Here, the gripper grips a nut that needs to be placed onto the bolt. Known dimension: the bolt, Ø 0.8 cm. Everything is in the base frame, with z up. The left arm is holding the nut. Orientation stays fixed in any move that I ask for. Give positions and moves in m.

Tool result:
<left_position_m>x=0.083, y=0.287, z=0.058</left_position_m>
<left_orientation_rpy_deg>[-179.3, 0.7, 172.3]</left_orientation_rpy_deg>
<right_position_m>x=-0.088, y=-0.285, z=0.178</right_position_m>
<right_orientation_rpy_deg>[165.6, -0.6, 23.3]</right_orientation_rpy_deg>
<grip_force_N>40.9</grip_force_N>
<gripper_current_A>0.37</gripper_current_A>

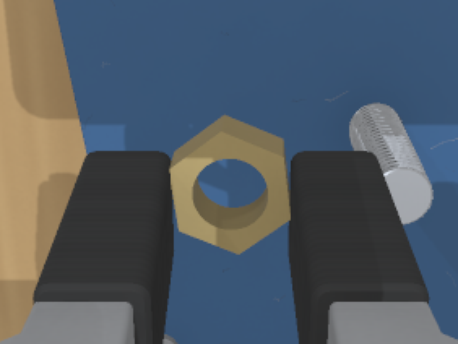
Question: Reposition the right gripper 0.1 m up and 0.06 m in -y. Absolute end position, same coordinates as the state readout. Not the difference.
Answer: x=-0.088, y=-0.345, z=0.278
